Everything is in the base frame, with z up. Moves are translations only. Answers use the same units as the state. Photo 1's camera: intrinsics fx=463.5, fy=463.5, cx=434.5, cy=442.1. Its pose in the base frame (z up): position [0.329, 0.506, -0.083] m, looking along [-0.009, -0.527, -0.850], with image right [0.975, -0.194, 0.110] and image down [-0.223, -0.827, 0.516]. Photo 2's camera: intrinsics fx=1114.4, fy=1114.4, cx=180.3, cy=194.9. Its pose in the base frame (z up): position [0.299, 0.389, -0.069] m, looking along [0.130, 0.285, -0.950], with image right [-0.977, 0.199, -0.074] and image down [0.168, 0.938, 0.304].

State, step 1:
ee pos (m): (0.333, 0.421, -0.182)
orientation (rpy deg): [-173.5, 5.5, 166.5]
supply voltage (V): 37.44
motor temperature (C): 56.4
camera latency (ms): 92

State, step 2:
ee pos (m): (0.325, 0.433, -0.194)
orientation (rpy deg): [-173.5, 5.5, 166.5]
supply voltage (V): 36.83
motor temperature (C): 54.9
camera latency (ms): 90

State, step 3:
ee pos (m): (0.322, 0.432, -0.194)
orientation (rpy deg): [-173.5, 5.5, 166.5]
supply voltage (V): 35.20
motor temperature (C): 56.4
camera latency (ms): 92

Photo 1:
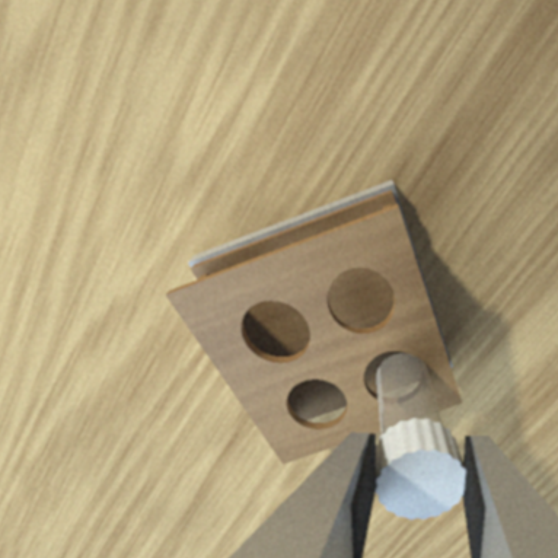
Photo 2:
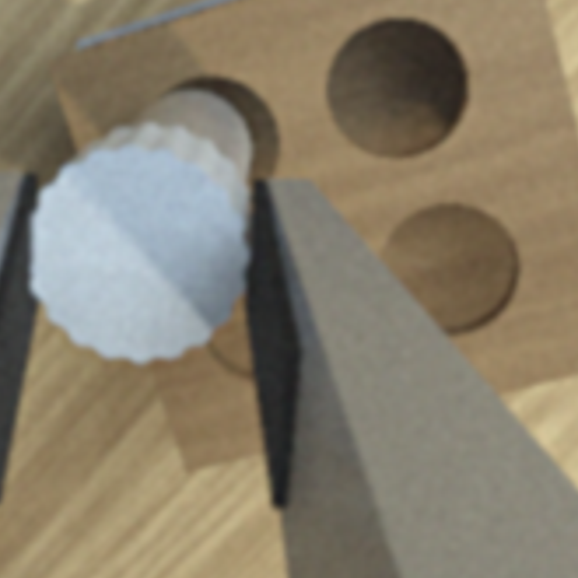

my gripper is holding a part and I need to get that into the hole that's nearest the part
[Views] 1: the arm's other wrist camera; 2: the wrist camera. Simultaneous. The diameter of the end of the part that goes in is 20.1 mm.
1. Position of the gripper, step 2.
(0.325, 0.433, -0.194)
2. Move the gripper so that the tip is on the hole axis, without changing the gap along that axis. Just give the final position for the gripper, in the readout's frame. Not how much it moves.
(0.318, 0.432, -0.194)
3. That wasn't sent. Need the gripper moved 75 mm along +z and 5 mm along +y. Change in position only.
(0.000, 0.005, 0.075)
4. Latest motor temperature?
56.4 C
